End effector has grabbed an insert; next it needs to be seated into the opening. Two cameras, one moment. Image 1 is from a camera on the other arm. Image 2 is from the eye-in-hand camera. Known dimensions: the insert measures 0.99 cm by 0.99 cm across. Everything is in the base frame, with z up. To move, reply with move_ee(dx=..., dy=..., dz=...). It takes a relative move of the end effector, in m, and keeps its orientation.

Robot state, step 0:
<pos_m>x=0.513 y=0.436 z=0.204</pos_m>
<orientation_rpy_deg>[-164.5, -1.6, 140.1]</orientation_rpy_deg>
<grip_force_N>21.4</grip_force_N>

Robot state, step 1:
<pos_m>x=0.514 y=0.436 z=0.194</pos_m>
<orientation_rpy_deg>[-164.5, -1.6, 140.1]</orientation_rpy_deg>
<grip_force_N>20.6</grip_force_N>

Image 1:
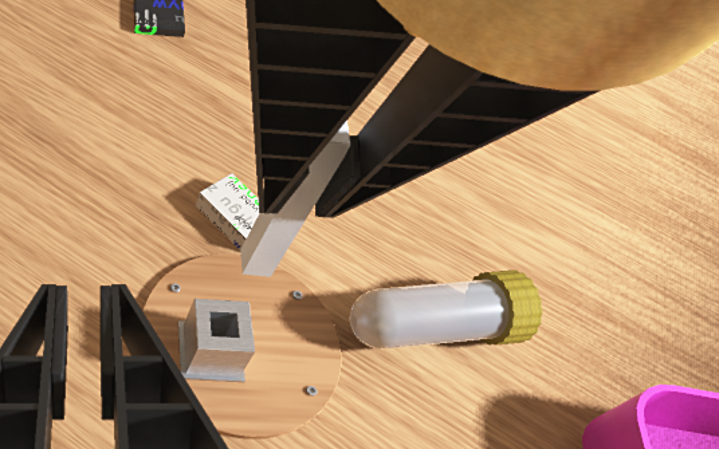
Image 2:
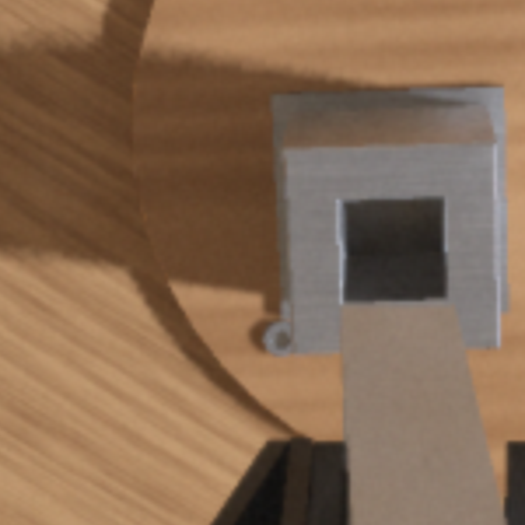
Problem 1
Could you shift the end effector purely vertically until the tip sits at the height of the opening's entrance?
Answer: move_ee(dx=0.000, dy=0.000, dz=-0.043)
